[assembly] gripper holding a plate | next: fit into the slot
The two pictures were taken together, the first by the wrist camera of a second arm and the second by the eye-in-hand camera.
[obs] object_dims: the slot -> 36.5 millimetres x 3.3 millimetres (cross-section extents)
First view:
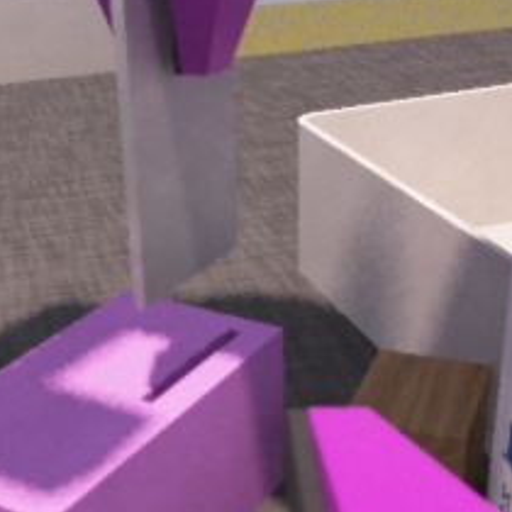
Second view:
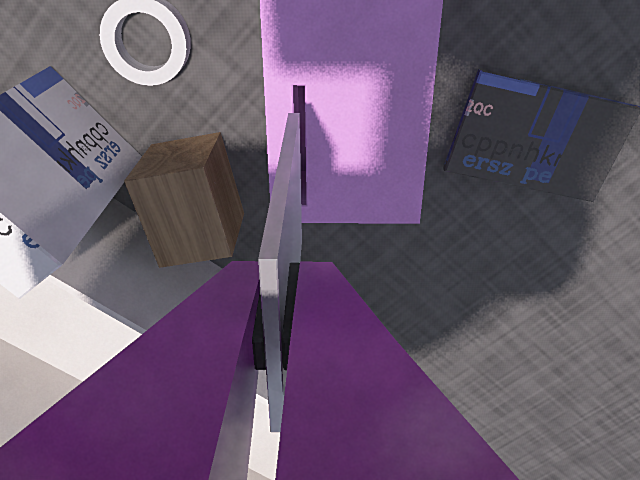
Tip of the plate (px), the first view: (189, 275)
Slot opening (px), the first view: (192, 363)
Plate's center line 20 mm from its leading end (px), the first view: (184, 185)
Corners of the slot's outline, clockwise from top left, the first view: (138, 398), (229, 328), (241, 331), (151, 402)
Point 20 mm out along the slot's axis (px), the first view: (188, 281)
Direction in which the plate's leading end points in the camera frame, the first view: [0.07, 0.87, 0.48]
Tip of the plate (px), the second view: (295, 180)
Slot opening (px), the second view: (300, 148)
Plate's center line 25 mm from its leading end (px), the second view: (289, 230)
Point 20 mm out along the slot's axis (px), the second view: (296, 178)
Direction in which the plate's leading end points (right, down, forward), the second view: [0.02, -0.52, 0.86]
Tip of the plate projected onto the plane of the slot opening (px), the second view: (299, 149)
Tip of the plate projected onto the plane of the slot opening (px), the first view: (193, 363)
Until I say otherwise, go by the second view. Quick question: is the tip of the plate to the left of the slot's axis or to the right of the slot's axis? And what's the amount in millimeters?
0.1 mm left
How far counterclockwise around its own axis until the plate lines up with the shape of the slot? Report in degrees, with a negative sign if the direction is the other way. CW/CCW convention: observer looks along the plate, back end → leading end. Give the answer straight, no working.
0
